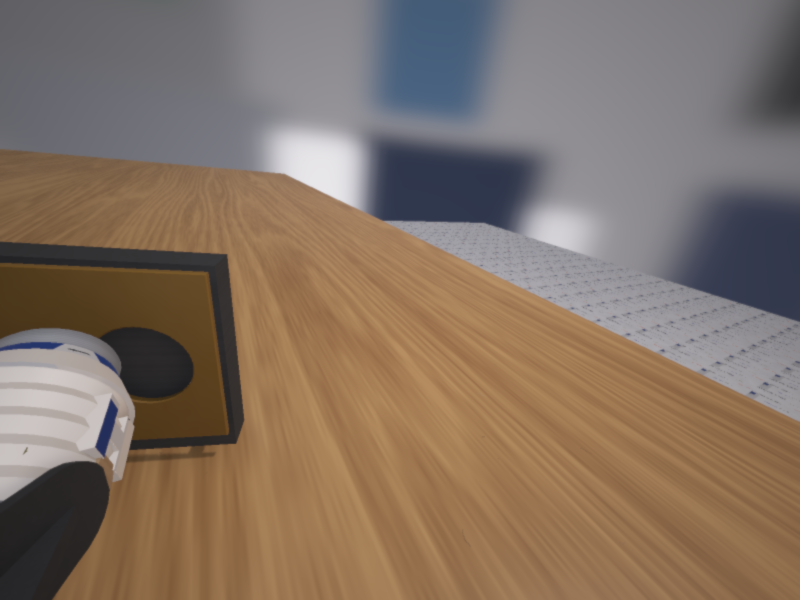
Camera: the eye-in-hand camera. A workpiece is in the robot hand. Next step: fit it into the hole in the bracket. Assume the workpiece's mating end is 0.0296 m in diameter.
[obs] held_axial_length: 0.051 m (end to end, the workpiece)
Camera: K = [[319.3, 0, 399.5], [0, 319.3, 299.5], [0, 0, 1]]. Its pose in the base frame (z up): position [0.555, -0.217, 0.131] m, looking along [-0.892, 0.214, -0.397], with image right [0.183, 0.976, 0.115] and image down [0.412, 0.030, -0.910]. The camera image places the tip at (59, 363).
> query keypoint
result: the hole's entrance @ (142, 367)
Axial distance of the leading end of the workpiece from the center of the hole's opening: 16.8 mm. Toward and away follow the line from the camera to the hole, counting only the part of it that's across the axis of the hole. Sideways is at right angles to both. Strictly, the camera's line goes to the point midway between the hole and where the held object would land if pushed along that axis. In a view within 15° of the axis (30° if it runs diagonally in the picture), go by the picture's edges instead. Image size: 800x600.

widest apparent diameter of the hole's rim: 106 px
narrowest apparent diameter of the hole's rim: 72 px
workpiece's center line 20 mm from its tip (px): (30, 419)
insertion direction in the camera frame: [-0.18, -0.41, 0.89]
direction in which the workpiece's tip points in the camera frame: [-0.39, -0.58, 0.71]
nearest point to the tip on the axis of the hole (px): (115, 397)
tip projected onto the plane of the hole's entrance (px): (95, 335)

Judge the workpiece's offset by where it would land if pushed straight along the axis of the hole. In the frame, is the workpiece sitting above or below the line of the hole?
Above

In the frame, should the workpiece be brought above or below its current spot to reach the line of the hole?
Below

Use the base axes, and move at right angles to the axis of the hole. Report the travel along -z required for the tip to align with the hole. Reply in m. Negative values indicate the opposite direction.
0.0137

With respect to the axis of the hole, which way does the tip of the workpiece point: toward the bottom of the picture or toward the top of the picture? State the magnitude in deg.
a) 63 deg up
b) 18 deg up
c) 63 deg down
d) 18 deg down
b

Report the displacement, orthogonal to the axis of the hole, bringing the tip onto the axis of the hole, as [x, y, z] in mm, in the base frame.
[0.0, 11.9, -13.7]
